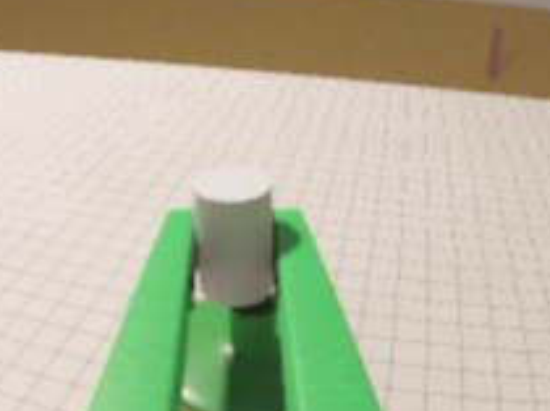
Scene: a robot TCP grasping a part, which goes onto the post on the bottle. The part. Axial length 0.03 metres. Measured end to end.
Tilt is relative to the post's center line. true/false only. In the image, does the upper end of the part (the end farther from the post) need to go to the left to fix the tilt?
false
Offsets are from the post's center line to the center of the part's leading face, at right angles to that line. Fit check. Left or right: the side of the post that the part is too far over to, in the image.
Left
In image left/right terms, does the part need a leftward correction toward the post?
No
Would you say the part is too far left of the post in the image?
Yes
